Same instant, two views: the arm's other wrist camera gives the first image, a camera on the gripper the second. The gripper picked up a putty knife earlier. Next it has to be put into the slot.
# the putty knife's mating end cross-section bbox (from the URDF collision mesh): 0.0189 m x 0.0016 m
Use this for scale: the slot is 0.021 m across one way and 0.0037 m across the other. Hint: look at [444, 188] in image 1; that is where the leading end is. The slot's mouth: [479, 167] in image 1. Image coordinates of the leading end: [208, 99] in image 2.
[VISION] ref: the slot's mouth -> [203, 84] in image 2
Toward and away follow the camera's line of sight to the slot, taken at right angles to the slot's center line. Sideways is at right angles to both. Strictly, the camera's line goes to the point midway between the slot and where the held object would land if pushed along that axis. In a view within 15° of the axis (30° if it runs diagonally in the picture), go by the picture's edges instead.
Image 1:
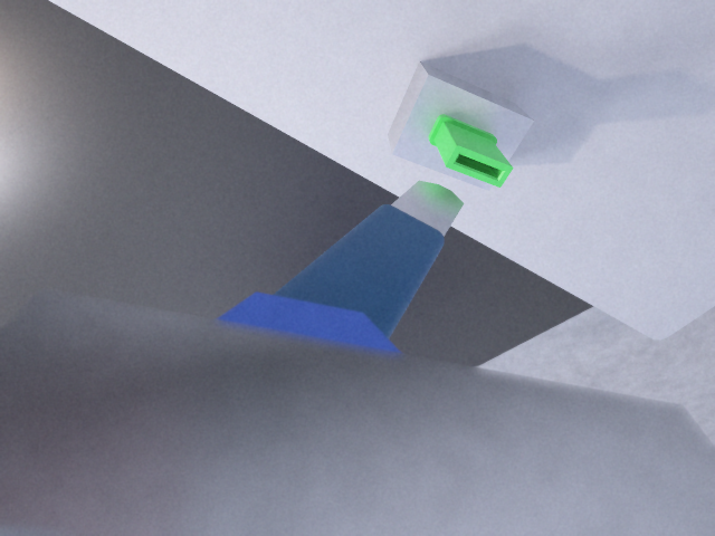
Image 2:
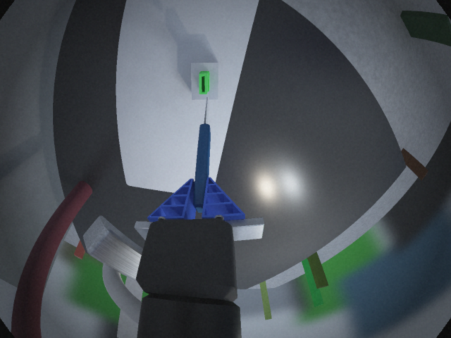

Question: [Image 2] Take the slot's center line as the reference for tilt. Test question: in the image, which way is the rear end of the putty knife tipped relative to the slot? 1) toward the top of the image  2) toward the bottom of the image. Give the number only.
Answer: 2
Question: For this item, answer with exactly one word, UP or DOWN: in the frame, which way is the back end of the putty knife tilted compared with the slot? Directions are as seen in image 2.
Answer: DOWN
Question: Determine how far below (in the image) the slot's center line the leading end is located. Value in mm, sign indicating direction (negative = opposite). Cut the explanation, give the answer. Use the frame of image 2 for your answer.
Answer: 17
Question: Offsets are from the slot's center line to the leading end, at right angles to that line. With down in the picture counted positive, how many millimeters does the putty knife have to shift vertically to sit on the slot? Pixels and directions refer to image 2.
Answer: -17 mm
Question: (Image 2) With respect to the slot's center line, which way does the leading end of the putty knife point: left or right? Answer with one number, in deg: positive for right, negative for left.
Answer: 2.2
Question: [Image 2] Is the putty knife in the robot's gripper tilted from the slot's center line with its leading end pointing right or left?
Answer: right
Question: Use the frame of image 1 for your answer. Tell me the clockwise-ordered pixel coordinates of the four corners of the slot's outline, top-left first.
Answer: [460, 154], [502, 171], [498, 179], [455, 162]
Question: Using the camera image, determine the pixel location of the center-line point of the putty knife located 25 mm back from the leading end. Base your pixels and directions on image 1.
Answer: [429, 206]
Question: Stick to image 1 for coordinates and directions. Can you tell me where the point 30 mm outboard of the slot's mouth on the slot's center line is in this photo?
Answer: [500, 200]
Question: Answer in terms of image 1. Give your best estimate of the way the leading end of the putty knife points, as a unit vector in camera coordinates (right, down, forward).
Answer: [0.38, -0.40, 0.83]
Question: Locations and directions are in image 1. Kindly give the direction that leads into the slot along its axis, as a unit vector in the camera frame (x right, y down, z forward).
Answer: [-0.02, -0.61, 0.80]
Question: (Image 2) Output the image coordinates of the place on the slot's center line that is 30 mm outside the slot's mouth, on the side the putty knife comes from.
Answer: [201, 87]
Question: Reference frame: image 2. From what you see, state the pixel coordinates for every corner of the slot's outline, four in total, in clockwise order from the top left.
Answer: [201, 76], [204, 76], [204, 91], [201, 91]
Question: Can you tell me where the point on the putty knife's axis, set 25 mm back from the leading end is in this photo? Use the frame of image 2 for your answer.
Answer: [206, 113]
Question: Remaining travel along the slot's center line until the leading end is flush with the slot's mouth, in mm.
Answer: 18 mm
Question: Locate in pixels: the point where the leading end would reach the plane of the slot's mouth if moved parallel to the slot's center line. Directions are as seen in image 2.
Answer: [208, 96]
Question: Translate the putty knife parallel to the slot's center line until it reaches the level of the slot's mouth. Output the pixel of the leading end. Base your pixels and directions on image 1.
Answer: [436, 169]
